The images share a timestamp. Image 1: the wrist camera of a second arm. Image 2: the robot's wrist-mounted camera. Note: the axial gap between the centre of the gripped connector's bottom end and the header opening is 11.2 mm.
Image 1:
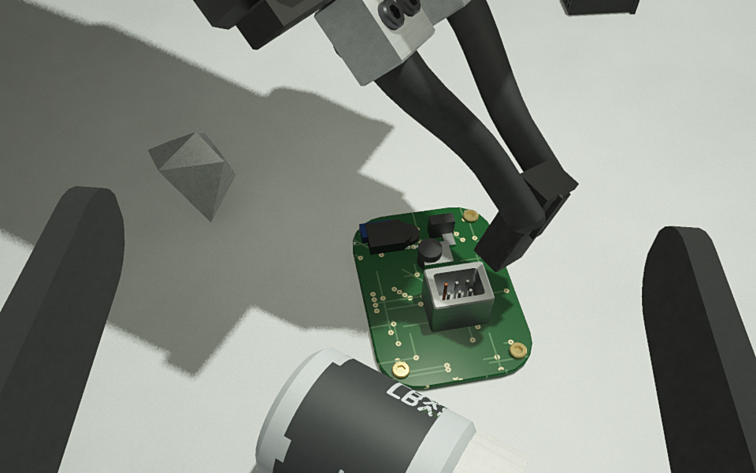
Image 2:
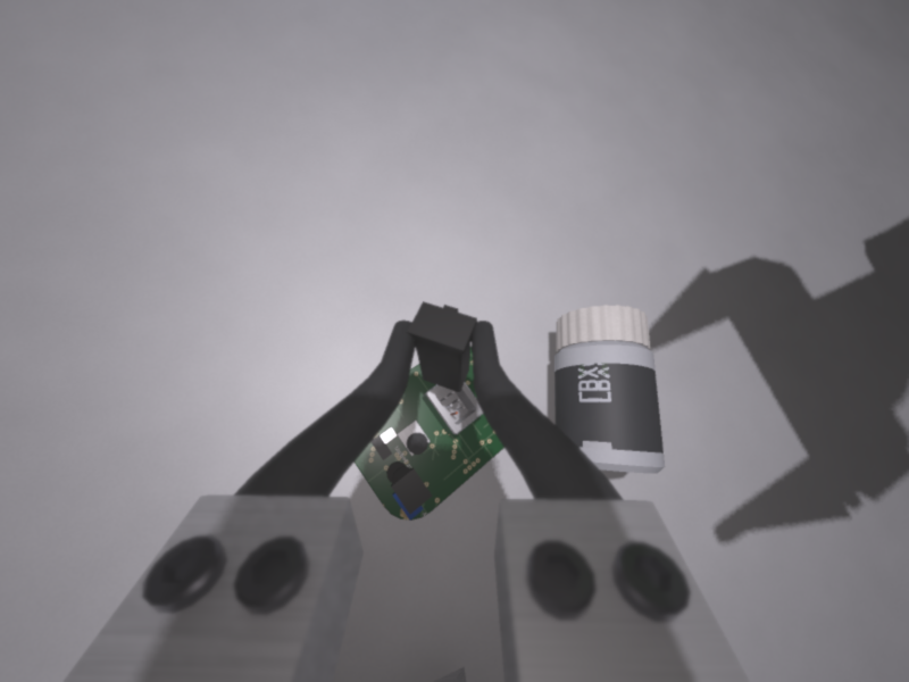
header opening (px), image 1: [459, 283]
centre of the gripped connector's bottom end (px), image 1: [497, 253]
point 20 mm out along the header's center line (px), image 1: [467, 237]
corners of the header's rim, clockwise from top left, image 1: [432, 274], [476, 267], [485, 294], [440, 301]
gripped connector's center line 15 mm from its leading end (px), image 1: [525, 214]
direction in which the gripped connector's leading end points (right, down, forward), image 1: [-0.33, 0.65, 0.68]
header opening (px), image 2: [455, 402]
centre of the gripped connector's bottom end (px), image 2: [446, 374]
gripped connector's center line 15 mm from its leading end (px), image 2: [444, 350]
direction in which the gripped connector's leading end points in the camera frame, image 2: [0.01, 0.50, 0.87]
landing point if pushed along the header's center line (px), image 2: [439, 379]
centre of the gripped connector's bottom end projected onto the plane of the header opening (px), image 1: [491, 278]

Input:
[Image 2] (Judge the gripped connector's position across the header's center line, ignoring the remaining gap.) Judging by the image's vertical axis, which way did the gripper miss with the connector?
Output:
Up

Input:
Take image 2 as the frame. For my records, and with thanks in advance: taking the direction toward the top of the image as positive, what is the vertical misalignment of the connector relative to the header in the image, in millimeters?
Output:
+7.2 mm

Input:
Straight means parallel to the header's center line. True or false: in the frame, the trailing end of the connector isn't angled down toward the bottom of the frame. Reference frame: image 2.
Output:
True

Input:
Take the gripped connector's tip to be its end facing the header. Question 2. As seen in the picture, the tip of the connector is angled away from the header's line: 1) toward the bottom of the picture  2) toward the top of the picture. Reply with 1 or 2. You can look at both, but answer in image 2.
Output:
1

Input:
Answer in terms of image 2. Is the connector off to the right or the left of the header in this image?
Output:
The left

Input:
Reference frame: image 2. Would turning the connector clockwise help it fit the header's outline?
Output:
Yes.

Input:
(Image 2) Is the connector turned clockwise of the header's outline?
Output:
No.

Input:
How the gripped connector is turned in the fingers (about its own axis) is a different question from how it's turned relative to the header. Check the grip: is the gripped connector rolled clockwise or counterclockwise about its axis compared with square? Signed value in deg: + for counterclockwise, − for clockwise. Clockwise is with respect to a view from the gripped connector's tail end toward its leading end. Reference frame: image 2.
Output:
-20.2

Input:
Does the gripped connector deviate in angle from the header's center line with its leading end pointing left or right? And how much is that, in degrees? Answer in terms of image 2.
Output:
right, 12.4°

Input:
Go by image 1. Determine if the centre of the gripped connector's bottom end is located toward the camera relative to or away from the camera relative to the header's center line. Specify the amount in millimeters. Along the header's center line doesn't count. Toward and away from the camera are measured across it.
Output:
away, 3.9 mm

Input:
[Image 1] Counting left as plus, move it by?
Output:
8.1 mm
